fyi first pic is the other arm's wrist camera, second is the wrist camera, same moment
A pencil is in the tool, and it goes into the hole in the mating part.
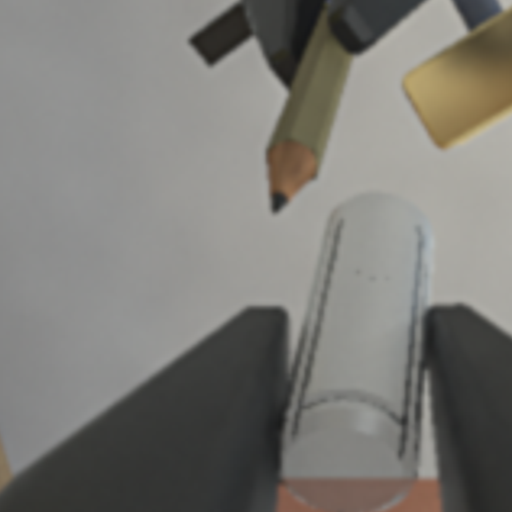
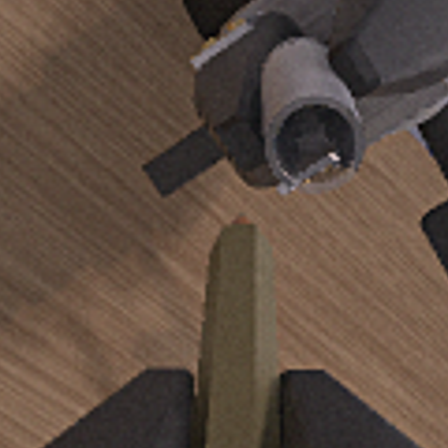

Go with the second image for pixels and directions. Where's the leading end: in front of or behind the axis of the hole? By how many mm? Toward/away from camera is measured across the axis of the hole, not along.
behind, 9.5 mm
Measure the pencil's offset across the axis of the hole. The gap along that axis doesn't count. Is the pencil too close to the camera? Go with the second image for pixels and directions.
No.
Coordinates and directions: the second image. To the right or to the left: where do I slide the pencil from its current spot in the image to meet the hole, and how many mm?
To the right, 12.4 mm
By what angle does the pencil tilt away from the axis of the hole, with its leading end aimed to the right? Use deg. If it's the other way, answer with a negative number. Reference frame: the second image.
0.3
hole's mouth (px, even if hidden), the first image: (378,240)
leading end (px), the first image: (274,212)
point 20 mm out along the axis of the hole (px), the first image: (388,175)
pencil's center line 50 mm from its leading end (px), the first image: (319,84)
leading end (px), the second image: (242,217)
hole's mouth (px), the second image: (315,145)
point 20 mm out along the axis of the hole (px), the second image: (322,184)
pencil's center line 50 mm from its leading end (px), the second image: (238,344)
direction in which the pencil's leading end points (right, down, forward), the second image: [-0.01, -0.40, 0.92]
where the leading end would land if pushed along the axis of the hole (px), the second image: (242,209)
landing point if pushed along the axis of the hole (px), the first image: (270,224)
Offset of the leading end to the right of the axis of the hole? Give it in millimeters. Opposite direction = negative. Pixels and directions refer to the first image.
-15.5
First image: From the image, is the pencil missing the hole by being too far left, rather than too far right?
Yes
